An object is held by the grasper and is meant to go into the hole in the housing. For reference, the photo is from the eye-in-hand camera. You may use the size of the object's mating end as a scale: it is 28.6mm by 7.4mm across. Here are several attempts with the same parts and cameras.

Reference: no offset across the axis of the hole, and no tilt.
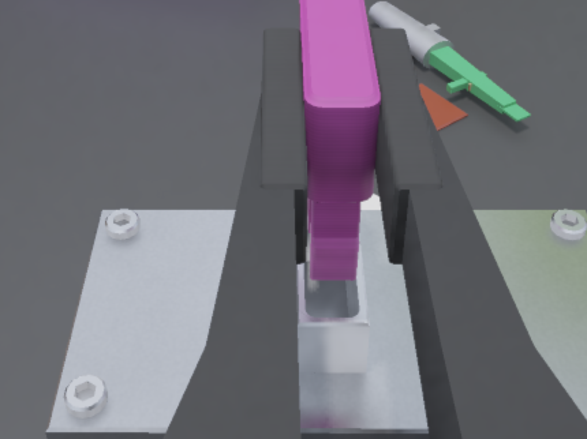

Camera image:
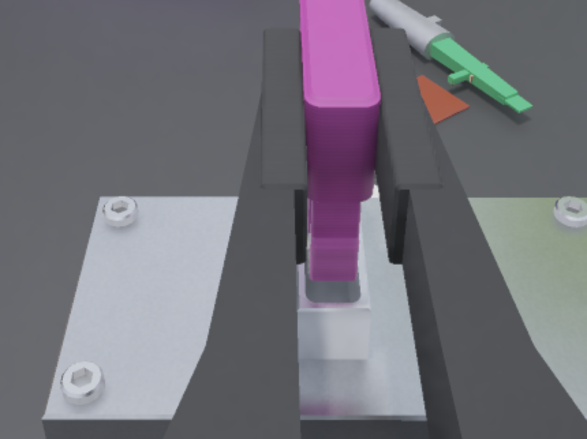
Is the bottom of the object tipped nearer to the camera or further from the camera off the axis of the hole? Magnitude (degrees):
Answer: 0°

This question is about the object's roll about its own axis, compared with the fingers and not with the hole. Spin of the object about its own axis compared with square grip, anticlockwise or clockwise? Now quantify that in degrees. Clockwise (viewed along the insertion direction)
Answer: 0°

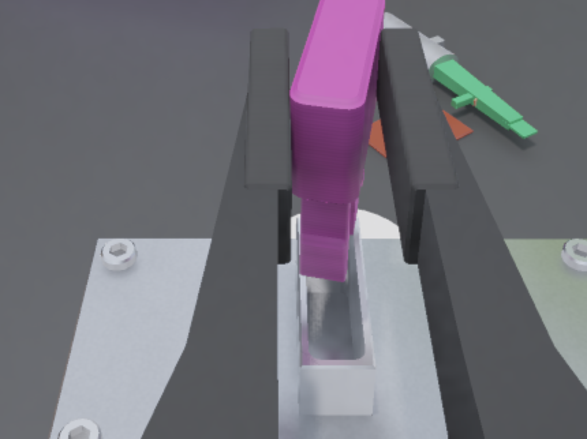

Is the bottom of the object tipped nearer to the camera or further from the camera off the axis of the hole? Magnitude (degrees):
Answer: 0°

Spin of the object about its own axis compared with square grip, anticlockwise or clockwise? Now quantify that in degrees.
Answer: Clockwise, 12°

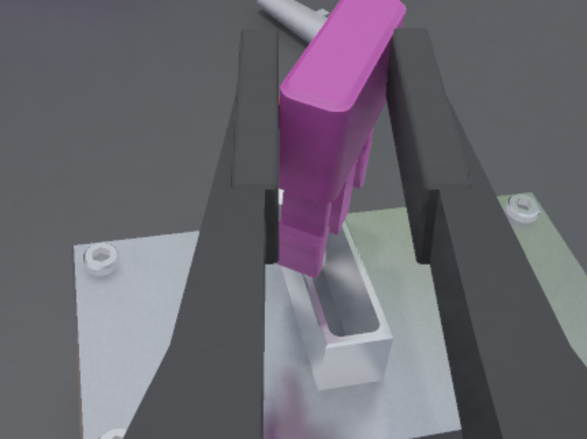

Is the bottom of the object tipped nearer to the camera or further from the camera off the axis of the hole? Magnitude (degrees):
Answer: 0°

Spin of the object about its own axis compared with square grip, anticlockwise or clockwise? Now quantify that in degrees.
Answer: Clockwise, 22°

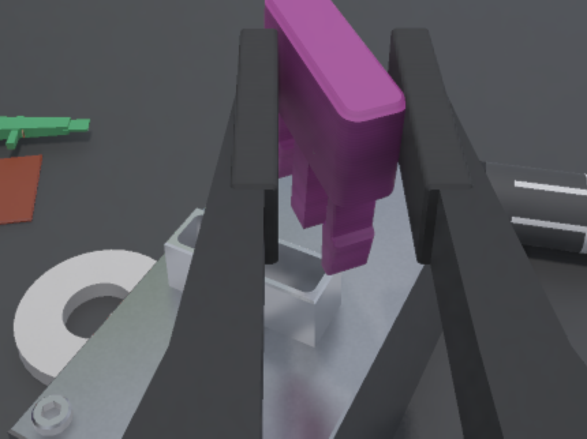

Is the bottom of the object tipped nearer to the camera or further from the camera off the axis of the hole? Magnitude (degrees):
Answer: Further, 6°

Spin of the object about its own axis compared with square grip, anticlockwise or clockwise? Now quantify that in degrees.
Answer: Anticlockwise, 22°

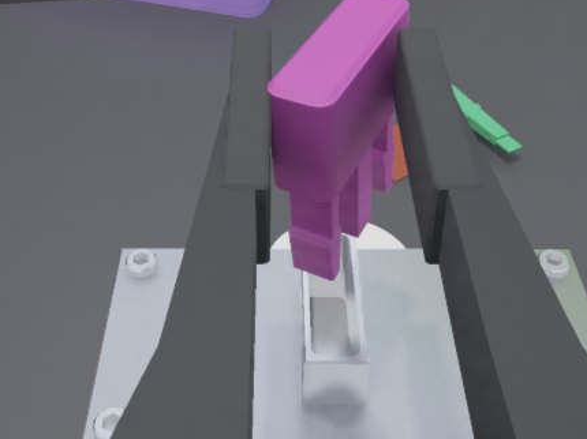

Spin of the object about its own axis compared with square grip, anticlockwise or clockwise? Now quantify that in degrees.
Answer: Clockwise, 28°
